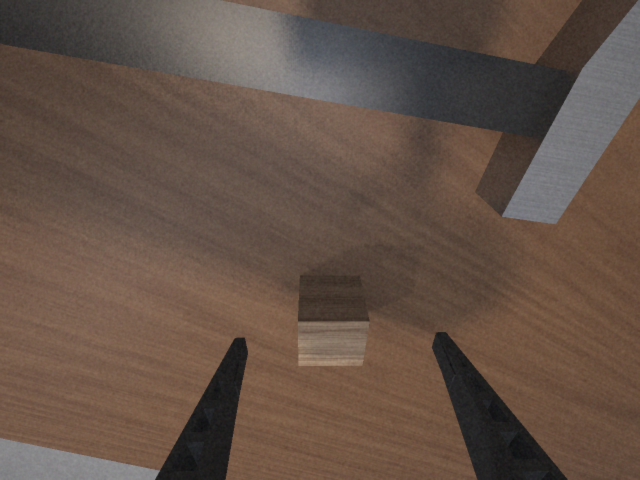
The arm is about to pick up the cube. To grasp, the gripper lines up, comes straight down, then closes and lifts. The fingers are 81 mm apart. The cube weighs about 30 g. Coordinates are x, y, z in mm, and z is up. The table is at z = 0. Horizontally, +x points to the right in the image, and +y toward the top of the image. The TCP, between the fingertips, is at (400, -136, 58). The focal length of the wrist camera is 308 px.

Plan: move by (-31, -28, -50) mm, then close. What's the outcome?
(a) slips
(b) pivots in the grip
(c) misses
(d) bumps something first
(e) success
d
